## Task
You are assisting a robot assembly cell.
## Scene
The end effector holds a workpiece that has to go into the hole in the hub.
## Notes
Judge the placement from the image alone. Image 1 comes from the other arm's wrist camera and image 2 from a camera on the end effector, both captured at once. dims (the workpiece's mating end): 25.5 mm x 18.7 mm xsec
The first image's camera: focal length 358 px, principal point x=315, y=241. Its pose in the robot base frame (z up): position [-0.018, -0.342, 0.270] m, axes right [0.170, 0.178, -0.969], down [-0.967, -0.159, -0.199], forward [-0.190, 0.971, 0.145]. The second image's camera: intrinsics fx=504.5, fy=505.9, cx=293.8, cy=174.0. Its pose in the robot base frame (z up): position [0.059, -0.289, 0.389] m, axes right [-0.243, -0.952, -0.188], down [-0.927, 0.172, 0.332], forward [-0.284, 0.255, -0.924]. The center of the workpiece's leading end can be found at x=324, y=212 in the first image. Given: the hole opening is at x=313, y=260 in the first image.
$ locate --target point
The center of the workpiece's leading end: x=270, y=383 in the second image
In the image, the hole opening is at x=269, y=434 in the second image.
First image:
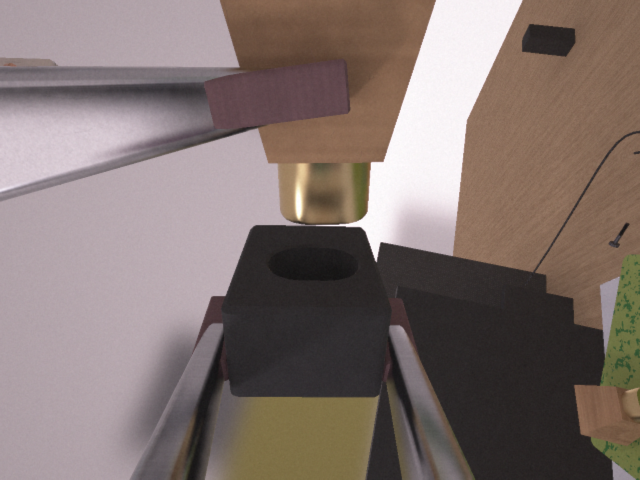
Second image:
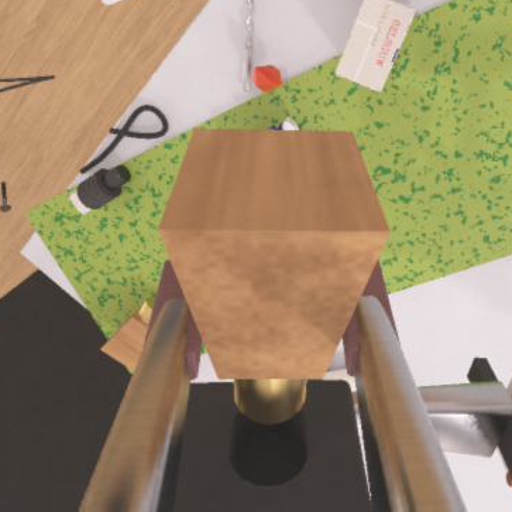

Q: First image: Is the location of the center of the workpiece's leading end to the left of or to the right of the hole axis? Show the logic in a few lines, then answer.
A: Tip at x=324, y=212, hole at x=313, y=260
Gap along the axis ≈ 16.4 mm
Pushed straight in, it lands at x=322, y=261
Its miss has a component of 8.8 px right
Scale that way ≈ 3.22 px/mm
Offset = 8.8 / 3.22 = 2.7 mm
So: Right
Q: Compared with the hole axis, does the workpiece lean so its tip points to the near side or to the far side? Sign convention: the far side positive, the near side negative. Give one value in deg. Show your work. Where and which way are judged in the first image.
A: If it were straight, the workpiece would be seen about 69° from end-on
It's seen about 67° from end-on
Its rear end leans 69 - 67 = 2° to the near side, so its tip points to the far side
So: 2
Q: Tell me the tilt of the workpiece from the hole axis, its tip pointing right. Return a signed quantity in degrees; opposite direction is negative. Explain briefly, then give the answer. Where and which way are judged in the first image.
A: Tip at x=324, y=212
50 mm back along its center line: x=325, y=8
If it were straight, that would be at x=331, y=8
The difference has a component of 6.4 px left
At about 4.38 px/mm, that's 6.4 / 4.38 = 1.5 mm
Its rear end leans asin(1.5 / 50) = 2° that way, so its tip points right
So: 2
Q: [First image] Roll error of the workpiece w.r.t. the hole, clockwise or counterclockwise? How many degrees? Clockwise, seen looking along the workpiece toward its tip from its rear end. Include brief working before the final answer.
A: Across its tip, its midline runs from x=282, y=212 to x=365, y=211
Matched to the hole, that would run from x=282, y=212 to x=365, y=211
So it's rolled about 0°
So: 0°
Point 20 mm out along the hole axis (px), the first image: x=314, y=199
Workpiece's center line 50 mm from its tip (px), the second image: x=273, y=225
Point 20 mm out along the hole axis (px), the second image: x=269, y=382
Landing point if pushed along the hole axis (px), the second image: x=270, y=426
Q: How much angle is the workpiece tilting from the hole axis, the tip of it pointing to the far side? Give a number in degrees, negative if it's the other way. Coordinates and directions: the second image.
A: 2
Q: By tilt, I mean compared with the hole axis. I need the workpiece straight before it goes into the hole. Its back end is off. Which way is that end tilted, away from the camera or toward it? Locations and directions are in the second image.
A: Toward the camera.
